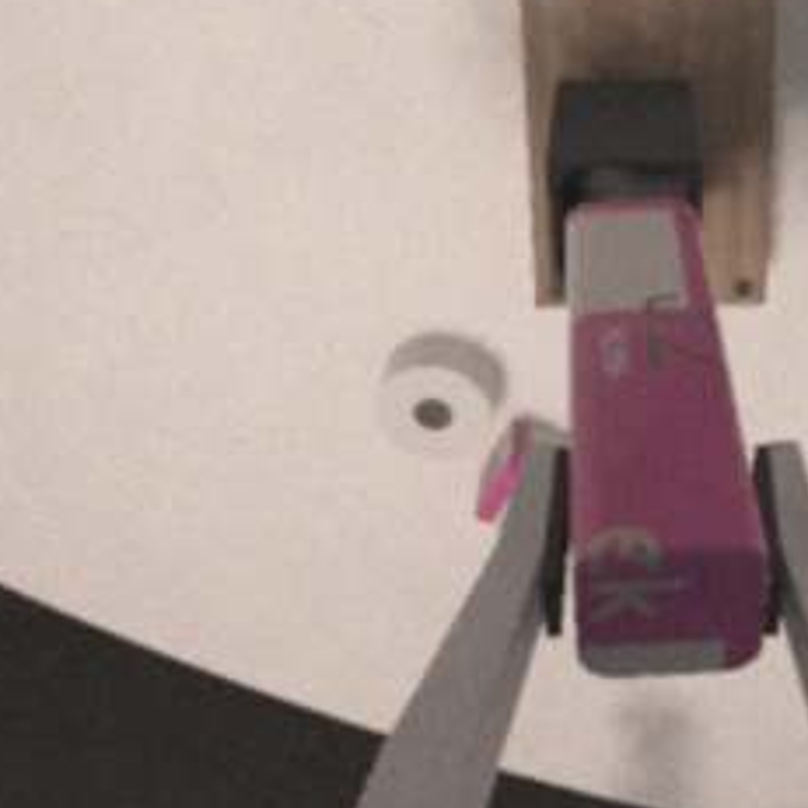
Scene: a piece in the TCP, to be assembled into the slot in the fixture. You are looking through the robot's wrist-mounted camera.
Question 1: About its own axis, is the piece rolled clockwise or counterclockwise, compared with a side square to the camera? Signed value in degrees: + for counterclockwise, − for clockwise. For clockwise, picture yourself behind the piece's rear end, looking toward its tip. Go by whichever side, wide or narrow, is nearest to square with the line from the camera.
-4

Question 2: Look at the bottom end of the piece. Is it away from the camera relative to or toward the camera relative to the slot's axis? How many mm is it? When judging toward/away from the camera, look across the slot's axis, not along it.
Toward, 1.8 mm

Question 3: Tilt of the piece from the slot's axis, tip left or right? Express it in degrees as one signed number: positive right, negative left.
-3

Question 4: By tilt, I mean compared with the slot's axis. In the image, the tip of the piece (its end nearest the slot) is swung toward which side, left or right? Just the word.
left

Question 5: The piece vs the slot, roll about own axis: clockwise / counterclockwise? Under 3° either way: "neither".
neither

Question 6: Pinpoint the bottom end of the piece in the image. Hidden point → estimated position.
[633, 256]

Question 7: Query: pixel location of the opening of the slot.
[625, 230]

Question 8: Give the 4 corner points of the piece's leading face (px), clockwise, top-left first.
[569, 205], [693, 199], [693, 304], [574, 309]

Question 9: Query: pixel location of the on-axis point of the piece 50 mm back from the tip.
[651, 428]

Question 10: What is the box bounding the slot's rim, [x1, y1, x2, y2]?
[552, 166, 696, 291]

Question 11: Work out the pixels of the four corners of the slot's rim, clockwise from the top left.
[552, 168], [696, 166], [694, 289], [557, 291]

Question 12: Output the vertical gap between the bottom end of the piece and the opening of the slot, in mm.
12.6 mm

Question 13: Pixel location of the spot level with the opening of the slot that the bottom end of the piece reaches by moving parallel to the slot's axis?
[632, 222]

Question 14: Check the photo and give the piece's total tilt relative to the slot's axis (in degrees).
3°
